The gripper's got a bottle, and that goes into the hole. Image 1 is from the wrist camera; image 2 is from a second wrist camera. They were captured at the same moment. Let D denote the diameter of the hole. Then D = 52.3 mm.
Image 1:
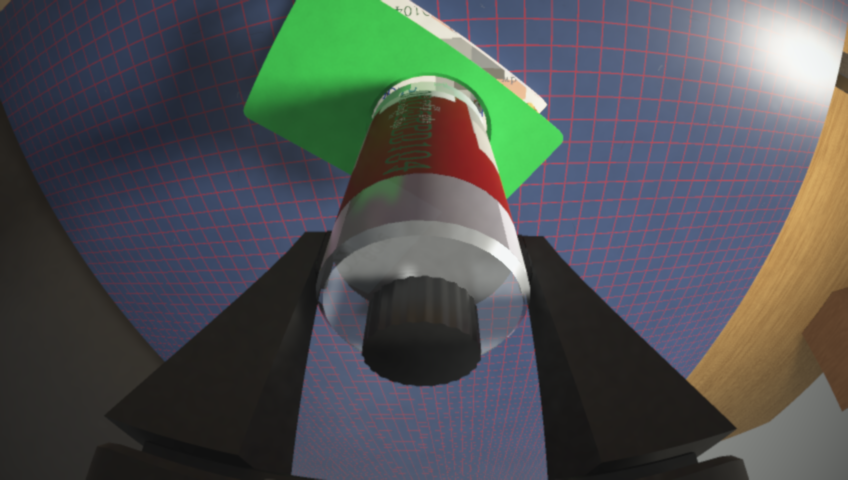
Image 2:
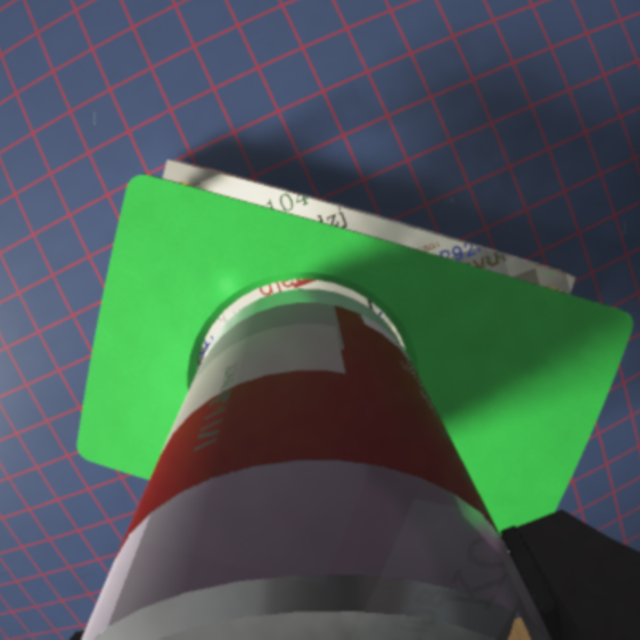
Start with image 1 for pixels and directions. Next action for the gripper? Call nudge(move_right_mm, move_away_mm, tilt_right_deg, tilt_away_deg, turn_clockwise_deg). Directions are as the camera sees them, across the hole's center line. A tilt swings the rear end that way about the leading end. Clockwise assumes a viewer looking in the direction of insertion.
nudge(0.7, 0.0, 0, 0, 0)
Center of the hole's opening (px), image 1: (428,133)
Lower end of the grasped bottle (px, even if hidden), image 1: (427,134)
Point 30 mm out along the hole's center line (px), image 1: (428,164)
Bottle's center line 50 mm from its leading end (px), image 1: (425,194)
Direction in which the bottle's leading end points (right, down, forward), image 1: [0.02, -0.63, 0.77]
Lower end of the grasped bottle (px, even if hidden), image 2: (305,388)
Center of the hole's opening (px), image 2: (303,387)
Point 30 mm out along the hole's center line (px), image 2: (303,443)
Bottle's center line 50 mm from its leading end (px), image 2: (309,503)
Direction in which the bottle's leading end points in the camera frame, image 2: [-0.01, -0.17, 0.99]
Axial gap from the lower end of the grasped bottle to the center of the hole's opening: 1.5 mm
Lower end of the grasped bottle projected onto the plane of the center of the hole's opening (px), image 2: (305,386)
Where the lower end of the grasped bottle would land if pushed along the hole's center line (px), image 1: (427,133)
